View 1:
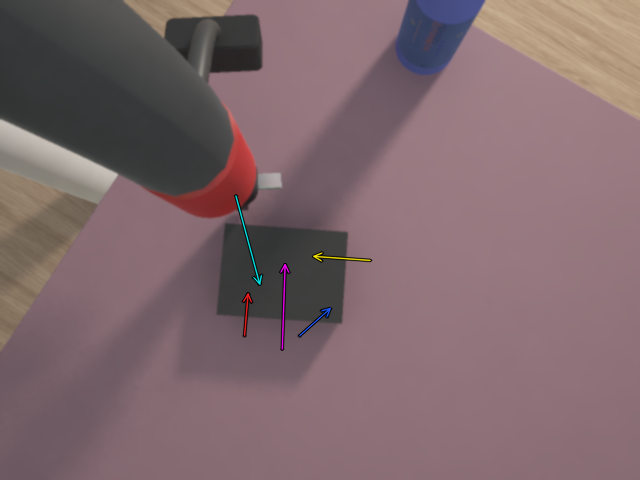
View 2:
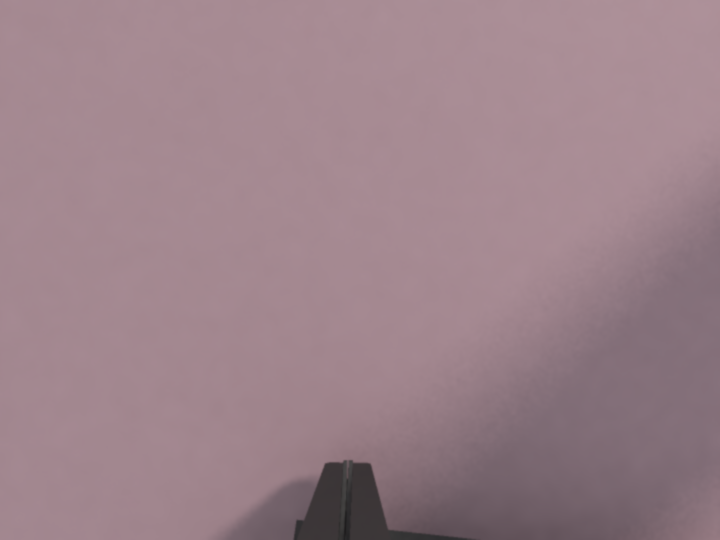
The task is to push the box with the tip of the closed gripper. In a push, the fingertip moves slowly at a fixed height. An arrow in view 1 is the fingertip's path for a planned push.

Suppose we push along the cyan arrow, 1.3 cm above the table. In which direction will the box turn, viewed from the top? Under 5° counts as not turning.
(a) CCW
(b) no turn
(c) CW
a
